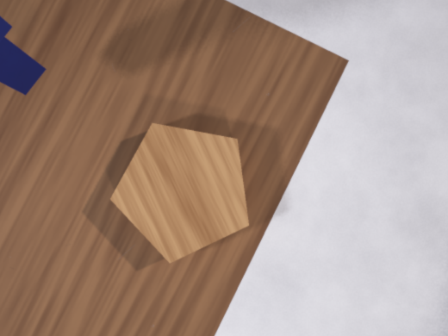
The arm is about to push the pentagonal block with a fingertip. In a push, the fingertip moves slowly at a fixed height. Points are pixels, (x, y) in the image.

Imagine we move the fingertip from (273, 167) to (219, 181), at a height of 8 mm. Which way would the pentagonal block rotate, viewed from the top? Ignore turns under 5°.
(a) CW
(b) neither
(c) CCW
b
